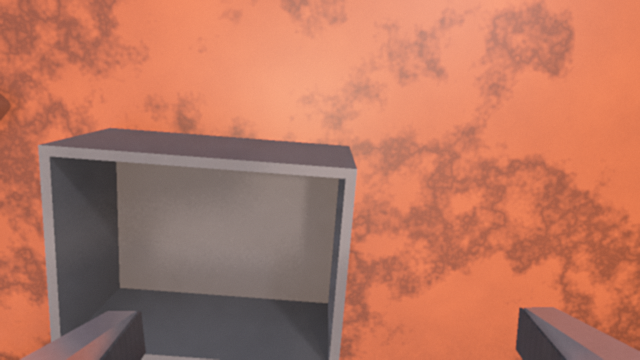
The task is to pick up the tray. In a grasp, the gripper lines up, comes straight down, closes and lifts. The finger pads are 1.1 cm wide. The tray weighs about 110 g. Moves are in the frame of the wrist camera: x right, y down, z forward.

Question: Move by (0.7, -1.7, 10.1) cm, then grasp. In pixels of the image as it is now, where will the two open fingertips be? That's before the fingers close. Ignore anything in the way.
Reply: (243, 222) and (436, 220)

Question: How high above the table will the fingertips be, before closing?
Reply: 2.6 cm

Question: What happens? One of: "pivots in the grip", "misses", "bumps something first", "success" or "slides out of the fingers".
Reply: success

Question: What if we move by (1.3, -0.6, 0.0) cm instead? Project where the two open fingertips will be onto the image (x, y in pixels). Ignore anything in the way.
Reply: (197, 305) and (571, 302)

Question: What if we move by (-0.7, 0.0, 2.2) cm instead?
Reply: (149, 306) and (459, 303)

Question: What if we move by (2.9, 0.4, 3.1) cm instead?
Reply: (277, 309) and (567, 307)

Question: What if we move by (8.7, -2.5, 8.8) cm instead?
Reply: (423, 207) and (629, 204)
